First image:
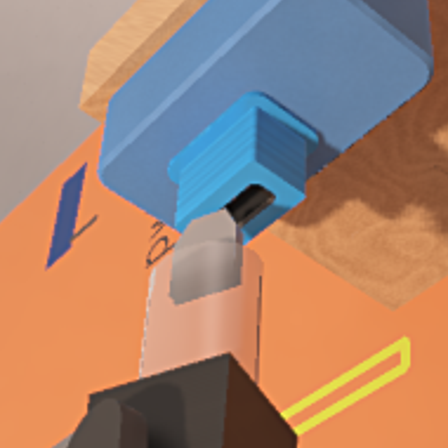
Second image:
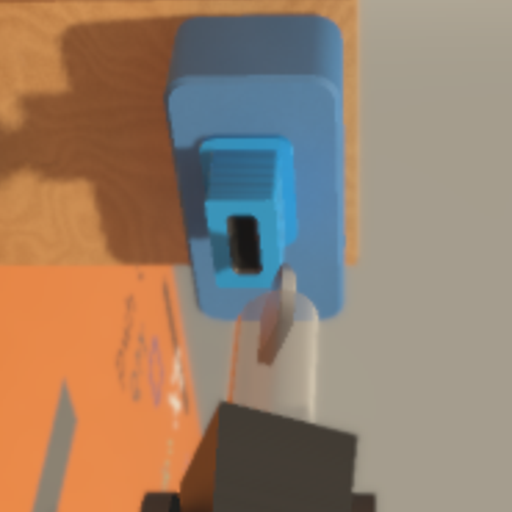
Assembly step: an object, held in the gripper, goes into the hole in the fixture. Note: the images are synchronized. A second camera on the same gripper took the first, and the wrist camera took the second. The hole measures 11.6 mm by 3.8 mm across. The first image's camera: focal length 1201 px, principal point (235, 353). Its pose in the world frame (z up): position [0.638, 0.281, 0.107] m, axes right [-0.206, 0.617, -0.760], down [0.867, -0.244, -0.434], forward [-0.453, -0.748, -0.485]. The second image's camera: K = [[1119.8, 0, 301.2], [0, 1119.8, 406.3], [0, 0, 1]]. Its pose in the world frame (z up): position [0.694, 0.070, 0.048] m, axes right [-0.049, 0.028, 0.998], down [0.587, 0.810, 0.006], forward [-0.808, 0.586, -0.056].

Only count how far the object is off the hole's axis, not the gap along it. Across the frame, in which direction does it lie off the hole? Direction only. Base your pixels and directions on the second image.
right
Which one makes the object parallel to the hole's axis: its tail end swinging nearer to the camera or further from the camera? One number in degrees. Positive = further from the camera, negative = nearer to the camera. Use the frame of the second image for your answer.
0.0
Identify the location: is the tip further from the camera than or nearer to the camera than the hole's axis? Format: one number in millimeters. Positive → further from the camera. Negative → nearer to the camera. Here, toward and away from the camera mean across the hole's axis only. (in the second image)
0
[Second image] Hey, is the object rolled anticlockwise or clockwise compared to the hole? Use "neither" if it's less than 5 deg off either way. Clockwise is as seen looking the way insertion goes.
clockwise
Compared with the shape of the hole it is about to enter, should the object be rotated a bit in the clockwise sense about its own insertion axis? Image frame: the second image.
No
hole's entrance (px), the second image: (244, 245)
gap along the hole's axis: 6 mm
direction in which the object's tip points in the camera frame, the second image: [0.04, -0.78, 0.63]
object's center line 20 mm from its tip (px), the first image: (202, 323)
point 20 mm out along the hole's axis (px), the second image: (234, 340)
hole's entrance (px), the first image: (238, 212)
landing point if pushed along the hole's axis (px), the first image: (212, 189)
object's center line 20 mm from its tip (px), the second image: (272, 373)
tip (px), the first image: (210, 217)
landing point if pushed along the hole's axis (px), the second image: (281, 249)
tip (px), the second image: (279, 275)
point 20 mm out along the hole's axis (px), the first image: (233, 312)
